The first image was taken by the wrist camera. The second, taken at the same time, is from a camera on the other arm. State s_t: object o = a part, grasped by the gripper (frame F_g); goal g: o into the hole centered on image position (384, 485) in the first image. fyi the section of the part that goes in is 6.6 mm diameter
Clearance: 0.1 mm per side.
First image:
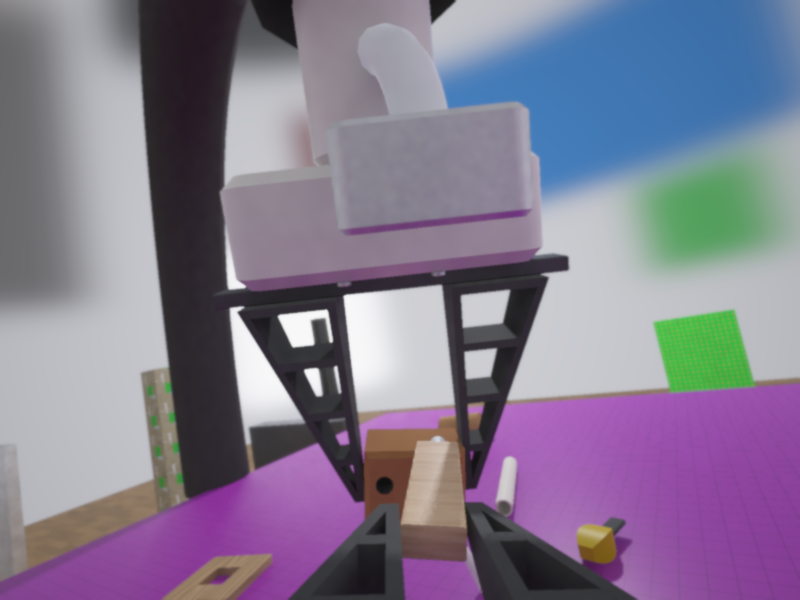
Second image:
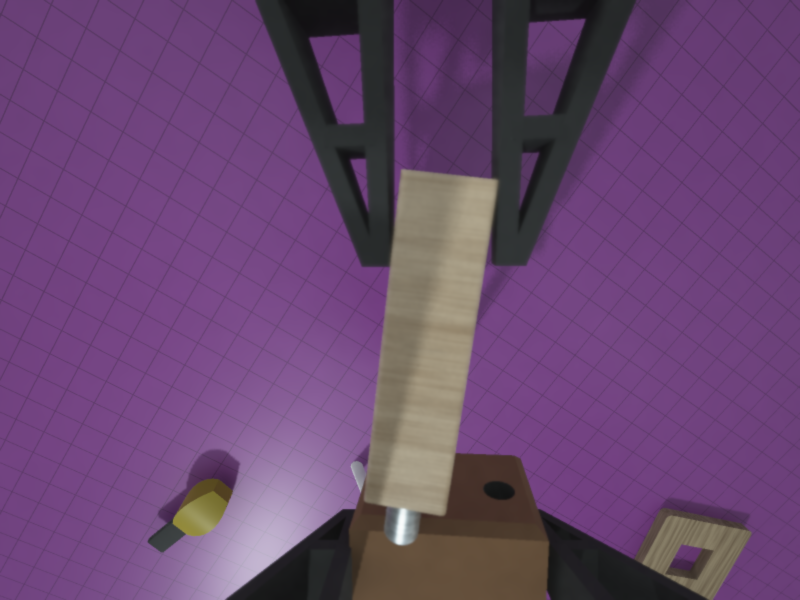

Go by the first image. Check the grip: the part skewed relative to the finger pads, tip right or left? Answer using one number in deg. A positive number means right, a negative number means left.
8

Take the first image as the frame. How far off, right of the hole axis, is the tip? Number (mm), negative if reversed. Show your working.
Tip at [437, 444], hole at [384, 485]
Gap along the axis ≈ 0.6 mm
Pushed straight in, it lands at [437, 444]
Its miss has a component of 58.4 px right
Scale that way ≈ 2.58 px/mm
Offset = 58.4 / 2.58 = 22.6 mm
=> 22.6

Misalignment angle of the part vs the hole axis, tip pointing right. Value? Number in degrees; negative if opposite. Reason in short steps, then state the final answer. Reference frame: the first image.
Tip at [437, 444]
50 mm back along its center line: [434, 506]
If it were straight, that would be at [460, 511]
The difference has a component of 24.6 px left
At about 3.73 px/mm, that's 24.6 / 3.73 = 6.6 mm
Its back end leans asin(6.6 / 50) = 8° that way, so its tip points right
=> 8

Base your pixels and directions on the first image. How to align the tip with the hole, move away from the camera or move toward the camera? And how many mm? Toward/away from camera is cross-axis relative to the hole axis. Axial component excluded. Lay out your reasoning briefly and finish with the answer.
The first image: tip at [437, 444], hole at [384, 485]
The second image: tip at [400, 532], hole at [498, 490]
Let g be the gap along the axis, d the offset away from the first image's camera, and s the offset to the right in the first image
s ≈ 22.7 mm
In the first image it looks -14.5 mm out along the axis: 0.42 g + 0.9 d - 0.14 s = -14.5
In the second image it looks -9.7 mm out along the axis: 0.83 g + 0.53 d - 0.15 s = -9.7
Solving: g = 0.6 mm, d = -12.9 mm
=> 12.9 mm away

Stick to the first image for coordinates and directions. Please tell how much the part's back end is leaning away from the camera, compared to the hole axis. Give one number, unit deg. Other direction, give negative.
-2

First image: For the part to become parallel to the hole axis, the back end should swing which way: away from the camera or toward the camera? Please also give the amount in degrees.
2° away
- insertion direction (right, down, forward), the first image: [-0.03, -0.01, 1.00]
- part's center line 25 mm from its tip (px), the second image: [416, 414]
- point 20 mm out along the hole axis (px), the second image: [500, 406]
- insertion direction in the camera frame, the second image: [0.02, 0.99, 0.16]
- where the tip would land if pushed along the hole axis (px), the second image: [400, 534]

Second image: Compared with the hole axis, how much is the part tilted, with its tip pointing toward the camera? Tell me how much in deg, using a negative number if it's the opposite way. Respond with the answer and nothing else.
-1

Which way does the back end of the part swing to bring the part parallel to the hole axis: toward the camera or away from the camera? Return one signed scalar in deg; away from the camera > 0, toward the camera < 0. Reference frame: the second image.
1
